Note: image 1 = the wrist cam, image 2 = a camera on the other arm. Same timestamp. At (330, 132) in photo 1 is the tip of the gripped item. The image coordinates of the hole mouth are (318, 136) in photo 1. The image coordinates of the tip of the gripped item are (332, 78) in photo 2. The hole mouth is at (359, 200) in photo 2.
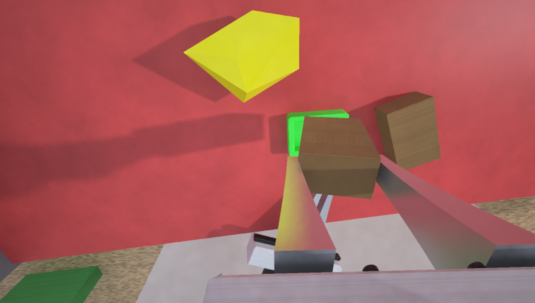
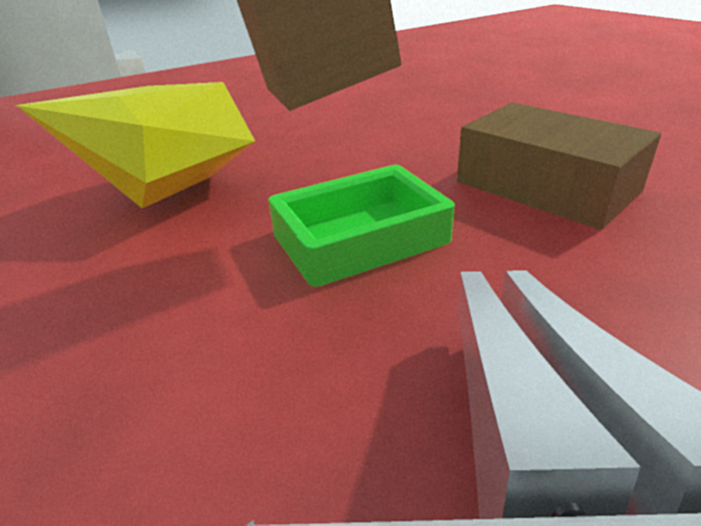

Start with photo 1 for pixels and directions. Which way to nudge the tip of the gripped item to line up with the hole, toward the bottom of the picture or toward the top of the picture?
Down
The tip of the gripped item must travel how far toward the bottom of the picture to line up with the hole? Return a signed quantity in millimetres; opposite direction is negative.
22.0
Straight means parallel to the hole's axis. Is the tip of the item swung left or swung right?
It's swung right.
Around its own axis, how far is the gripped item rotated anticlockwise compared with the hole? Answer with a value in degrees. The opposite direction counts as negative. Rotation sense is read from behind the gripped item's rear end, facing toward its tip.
-3
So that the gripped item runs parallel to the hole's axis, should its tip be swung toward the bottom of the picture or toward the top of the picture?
Down
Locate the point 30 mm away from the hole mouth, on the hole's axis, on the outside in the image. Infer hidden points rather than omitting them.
(324, 146)
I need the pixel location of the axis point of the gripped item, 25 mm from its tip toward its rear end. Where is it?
(331, 143)
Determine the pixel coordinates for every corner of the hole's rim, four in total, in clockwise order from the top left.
(294, 122), (342, 119), (340, 148), (294, 151)
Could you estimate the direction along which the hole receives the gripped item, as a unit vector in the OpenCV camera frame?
[-0.02, -0.42, 0.91]
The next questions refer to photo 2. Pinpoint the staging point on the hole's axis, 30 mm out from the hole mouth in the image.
(356, 136)
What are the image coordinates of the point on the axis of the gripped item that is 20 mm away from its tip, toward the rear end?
(319, 30)
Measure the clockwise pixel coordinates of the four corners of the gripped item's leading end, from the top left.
(269, 90), (369, 50), (400, 66), (289, 111)
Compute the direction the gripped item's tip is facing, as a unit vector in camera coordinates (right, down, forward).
[0.23, 0.73, 0.64]
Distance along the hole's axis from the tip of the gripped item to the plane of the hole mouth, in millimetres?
48.3 mm
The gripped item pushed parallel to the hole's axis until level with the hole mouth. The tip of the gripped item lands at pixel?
(339, 181)
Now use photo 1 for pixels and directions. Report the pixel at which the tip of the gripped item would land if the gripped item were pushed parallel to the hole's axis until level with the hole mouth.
(318, 118)
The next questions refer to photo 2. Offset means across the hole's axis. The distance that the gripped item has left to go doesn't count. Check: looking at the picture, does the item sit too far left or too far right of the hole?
Too far left
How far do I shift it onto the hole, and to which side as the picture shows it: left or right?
8.7 mm to the right
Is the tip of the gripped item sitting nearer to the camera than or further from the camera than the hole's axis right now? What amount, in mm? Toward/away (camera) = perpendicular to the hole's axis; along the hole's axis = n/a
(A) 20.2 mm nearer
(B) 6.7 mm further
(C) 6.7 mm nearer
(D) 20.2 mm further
D
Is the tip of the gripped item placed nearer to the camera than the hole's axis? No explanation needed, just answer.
No
